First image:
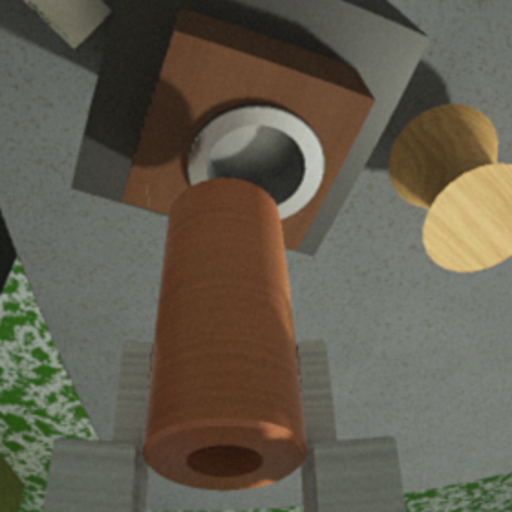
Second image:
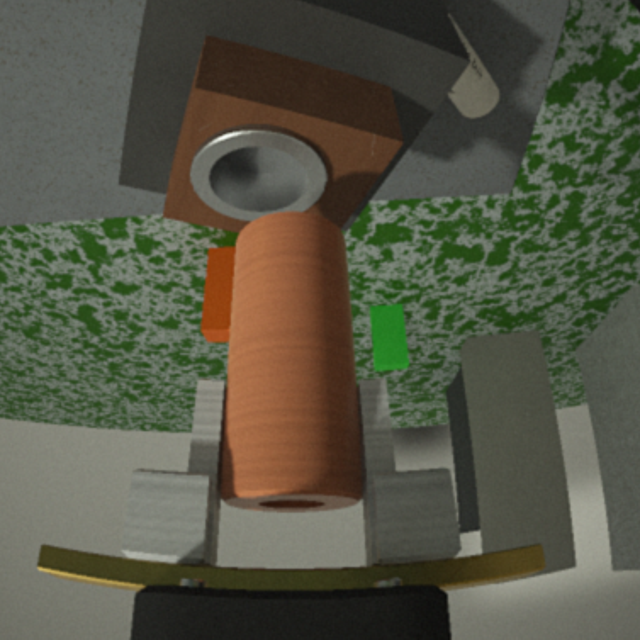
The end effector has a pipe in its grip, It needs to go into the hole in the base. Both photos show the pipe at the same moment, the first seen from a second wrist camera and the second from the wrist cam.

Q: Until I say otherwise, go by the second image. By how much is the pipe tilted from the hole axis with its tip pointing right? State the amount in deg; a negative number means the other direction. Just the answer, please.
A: 0
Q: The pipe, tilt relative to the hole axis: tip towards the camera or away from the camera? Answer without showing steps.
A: Away
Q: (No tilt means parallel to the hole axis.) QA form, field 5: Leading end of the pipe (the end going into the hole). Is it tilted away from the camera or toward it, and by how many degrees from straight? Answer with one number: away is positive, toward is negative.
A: 3°
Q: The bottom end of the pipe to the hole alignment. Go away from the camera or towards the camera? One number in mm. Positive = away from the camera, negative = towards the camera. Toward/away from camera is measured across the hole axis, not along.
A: 2.0
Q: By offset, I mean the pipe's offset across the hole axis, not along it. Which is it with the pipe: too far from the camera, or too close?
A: Too close to the camera, 2.0 mm.
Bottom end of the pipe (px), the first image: [224, 223]
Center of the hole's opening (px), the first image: [256, 169]
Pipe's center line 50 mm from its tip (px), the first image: [224, 370]
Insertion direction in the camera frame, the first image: [0.02, -0.54, 0.84]
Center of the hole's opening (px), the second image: [258, 181]
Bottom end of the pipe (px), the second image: [291, 247]
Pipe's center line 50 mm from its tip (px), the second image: [291, 413]
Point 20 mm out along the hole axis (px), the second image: [256, 231]
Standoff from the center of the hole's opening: 26.9 mm
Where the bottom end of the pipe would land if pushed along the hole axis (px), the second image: [290, 178]
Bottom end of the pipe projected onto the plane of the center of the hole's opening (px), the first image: [223, 174]
